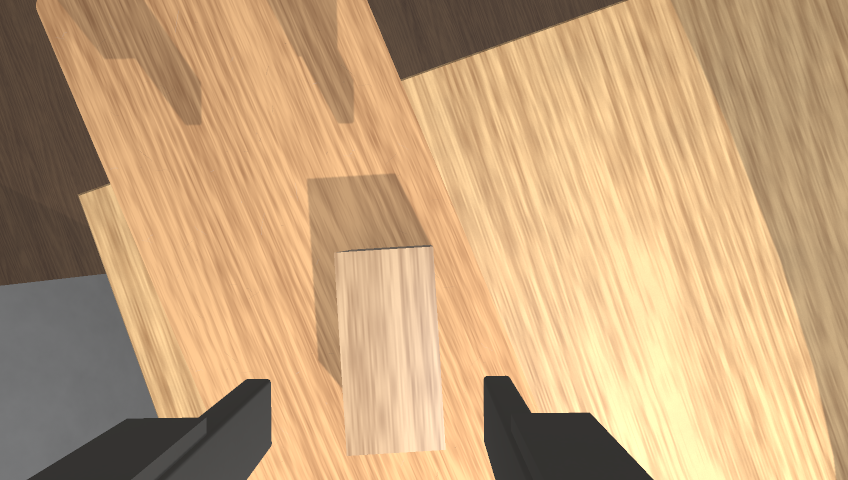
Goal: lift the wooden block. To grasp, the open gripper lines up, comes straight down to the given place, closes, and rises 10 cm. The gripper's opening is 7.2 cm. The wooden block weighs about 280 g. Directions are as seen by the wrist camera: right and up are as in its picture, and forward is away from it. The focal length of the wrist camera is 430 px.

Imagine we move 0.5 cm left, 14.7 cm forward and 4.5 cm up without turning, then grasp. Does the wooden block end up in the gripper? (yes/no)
yes
